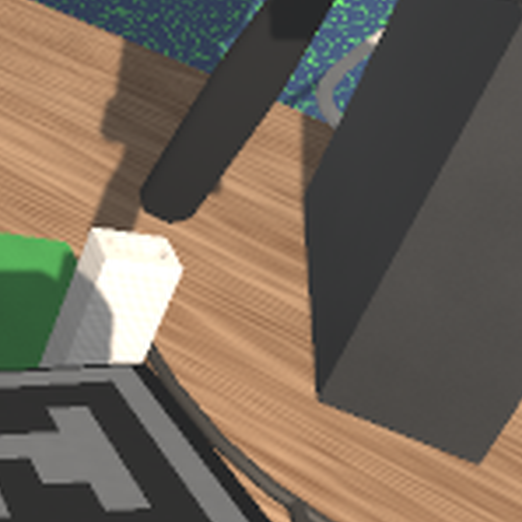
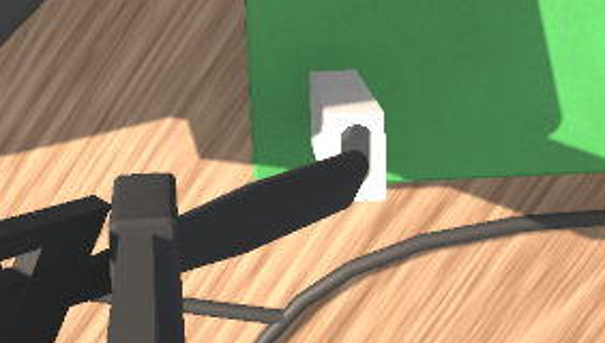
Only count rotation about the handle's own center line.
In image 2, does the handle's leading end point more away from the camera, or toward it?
away
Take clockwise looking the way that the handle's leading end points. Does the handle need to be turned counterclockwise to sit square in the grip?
yes
